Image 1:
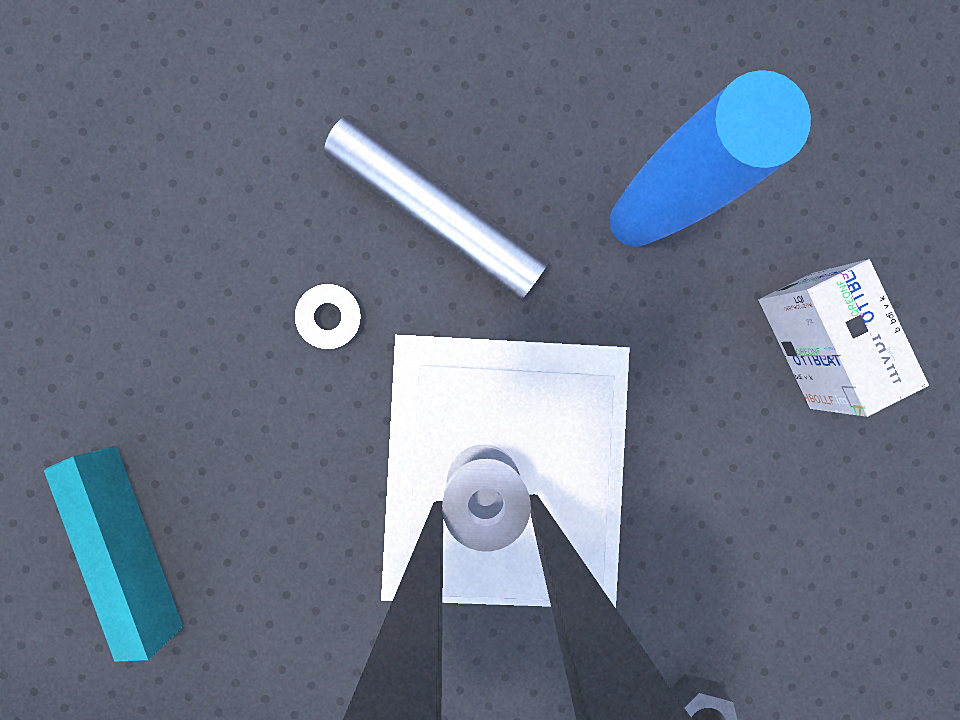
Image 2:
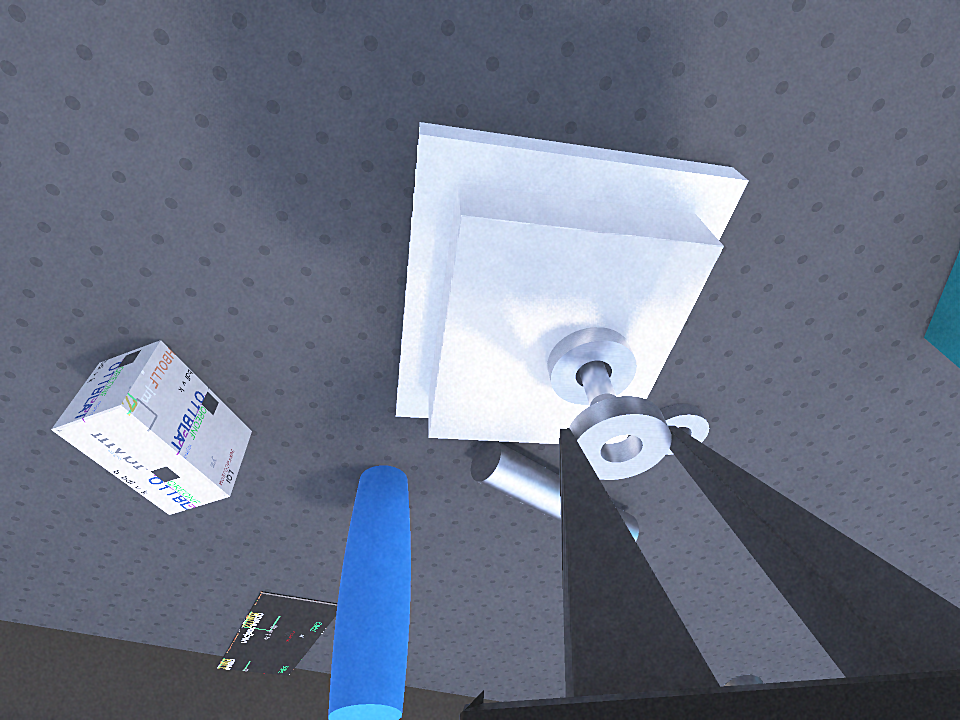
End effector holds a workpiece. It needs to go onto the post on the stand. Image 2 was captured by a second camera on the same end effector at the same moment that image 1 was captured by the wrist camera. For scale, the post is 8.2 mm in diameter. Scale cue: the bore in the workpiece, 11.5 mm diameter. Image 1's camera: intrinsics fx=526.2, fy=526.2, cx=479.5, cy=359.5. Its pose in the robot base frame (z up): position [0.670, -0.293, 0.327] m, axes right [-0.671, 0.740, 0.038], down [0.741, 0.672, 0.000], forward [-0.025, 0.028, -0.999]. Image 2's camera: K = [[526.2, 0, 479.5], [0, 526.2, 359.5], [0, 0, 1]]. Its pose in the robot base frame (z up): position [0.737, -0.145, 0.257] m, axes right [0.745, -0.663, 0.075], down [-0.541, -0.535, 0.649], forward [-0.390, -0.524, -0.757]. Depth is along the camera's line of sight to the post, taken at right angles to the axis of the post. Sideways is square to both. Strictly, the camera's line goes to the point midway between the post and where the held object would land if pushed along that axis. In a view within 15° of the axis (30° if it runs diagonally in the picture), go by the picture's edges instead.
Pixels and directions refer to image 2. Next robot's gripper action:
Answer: It's lined up and straight, so guide it straight on.
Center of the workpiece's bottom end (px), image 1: (485, 501)
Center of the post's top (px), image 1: (485, 493)
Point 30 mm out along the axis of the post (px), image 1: (490, 521)
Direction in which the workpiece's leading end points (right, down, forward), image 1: [-0.04, 0.00, 1.00]
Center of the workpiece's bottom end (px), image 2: (614, 429)
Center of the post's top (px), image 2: (604, 403)
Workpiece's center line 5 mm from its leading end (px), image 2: (619, 443)
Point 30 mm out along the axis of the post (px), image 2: (634, 489)
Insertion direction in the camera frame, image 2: [-0.07, -0.65, 0.76]
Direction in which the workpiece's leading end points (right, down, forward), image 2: [-0.07, -0.64, 0.76]
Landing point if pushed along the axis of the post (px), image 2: (605, 404)
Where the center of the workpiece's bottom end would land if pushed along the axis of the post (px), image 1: (484, 493)
